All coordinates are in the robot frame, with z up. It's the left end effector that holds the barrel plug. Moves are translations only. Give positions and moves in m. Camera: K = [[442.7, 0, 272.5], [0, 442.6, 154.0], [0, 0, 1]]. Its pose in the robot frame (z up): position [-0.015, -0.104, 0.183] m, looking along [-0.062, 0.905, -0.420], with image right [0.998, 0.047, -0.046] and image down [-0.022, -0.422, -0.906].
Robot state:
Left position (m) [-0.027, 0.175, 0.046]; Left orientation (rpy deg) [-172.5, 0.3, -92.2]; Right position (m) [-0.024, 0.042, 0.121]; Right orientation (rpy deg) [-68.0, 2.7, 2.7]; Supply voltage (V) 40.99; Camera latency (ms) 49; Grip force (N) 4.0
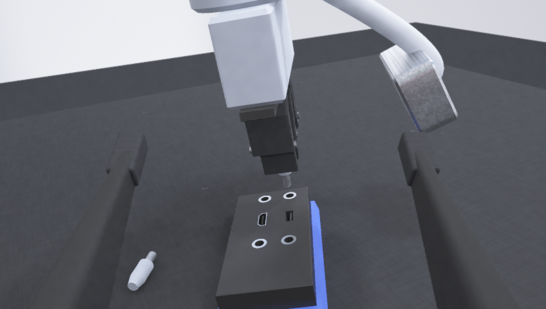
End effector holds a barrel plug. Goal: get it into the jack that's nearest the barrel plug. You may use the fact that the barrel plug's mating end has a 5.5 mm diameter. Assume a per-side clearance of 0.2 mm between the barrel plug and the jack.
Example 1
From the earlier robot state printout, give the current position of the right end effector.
[-0.024, 0.042, 0.121]
